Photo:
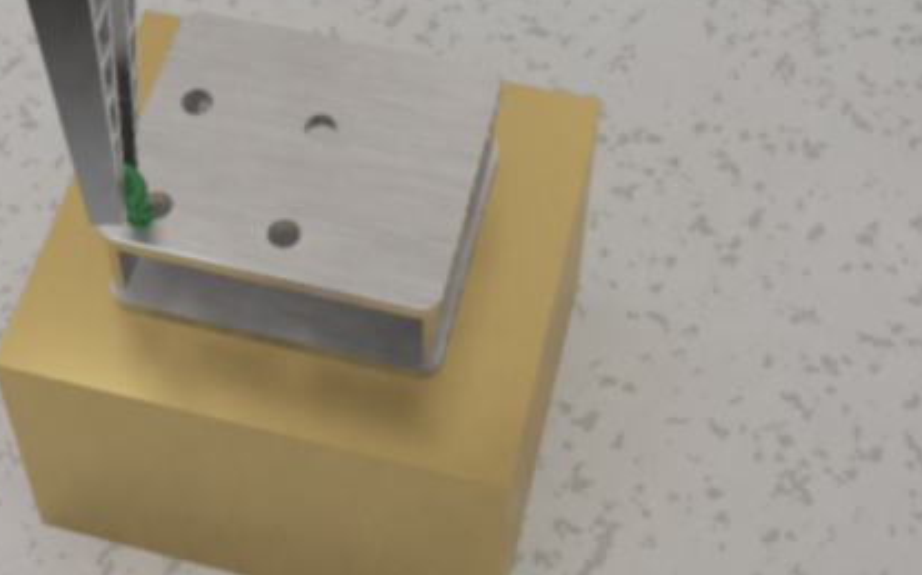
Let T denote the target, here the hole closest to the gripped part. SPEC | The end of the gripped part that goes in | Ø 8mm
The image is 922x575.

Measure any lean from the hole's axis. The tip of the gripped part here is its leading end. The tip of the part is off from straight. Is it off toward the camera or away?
away
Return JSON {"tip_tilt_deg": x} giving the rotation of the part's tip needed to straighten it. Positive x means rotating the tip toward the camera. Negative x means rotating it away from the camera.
{"tip_tilt_deg": 26}
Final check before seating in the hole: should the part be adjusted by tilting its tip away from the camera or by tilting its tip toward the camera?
It should be adjusted by tilting its tip 26° toward the camera.
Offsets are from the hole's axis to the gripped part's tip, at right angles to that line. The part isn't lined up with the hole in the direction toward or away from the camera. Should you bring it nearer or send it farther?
Farther
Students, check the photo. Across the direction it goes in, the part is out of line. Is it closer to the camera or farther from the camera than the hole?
Closer
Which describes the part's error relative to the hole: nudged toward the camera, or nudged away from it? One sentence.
It's nudged toward the camera.
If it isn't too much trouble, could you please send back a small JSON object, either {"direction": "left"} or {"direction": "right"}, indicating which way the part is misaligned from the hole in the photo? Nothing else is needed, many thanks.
{"direction": "left"}
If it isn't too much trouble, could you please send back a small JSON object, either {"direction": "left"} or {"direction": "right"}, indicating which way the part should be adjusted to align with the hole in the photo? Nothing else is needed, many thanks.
{"direction": "right"}
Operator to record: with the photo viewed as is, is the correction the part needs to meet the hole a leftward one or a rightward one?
Rightward
